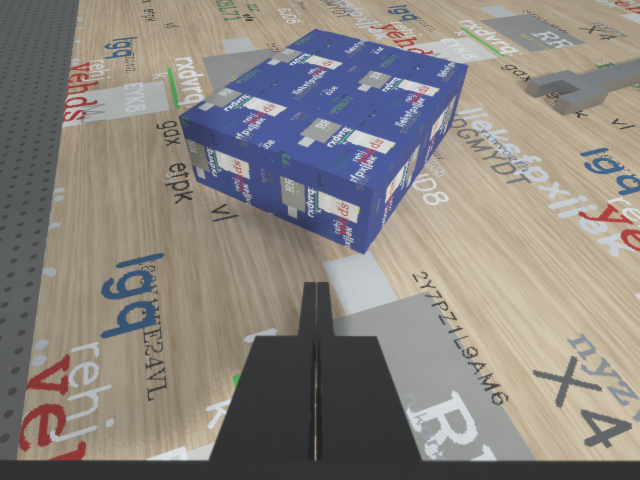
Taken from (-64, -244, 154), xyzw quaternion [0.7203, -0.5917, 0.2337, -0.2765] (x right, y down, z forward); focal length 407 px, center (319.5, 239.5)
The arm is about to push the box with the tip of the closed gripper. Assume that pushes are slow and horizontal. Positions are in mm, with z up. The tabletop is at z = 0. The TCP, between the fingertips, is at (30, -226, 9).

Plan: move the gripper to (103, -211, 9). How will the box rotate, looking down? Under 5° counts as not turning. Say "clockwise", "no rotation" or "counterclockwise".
no rotation
